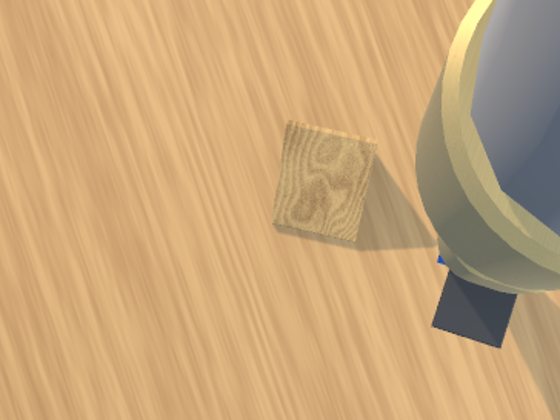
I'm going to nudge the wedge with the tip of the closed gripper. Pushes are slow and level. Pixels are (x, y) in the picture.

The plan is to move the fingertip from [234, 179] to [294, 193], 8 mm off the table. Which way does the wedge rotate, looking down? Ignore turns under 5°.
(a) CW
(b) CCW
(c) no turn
b
